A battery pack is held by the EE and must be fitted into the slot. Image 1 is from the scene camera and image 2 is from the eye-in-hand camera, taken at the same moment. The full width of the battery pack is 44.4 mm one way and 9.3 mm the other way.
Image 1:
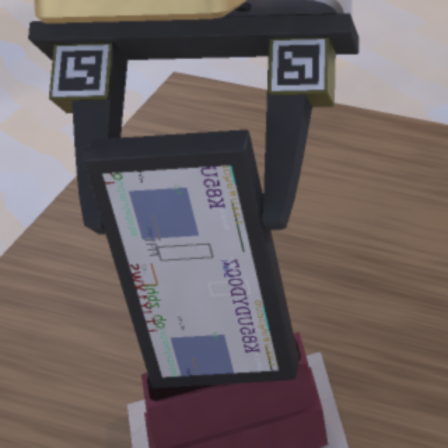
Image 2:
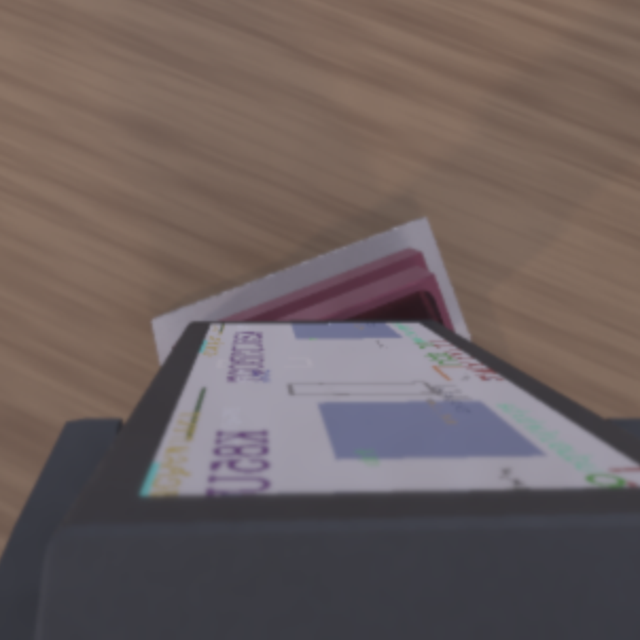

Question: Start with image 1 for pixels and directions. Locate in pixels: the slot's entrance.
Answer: [224, 368]
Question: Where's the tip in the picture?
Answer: [225, 373]
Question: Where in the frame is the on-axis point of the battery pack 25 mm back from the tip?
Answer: [210, 314]
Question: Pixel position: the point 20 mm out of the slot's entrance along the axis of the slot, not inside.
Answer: [215, 321]
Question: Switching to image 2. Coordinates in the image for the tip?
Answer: [313, 351]
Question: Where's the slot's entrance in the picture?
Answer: [319, 370]
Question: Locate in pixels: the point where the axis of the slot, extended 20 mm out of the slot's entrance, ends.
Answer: [325, 399]
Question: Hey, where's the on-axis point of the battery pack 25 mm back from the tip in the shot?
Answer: [326, 382]
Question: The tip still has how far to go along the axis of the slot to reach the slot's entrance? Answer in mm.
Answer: 1.0 mm
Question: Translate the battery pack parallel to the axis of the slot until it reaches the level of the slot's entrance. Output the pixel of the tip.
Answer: [313, 350]
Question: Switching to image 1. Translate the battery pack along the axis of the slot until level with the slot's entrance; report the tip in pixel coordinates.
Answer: [226, 375]
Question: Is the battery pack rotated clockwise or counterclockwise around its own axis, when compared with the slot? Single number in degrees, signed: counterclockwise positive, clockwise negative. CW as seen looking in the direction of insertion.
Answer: -18
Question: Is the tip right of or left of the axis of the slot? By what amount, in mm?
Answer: 0.1 mm right
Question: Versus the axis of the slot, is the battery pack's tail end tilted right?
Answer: No
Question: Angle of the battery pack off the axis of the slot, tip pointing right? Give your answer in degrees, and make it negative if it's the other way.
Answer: 2
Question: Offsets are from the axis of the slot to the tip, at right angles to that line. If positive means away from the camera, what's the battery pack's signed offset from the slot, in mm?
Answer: -3.0 mm
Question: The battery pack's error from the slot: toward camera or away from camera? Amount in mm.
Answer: Toward camera, 3.0 mm.
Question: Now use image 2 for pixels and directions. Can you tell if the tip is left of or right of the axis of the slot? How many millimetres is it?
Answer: 1.0 mm left
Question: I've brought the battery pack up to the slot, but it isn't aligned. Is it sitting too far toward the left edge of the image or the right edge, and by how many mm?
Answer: The left edge, 1.0 mm
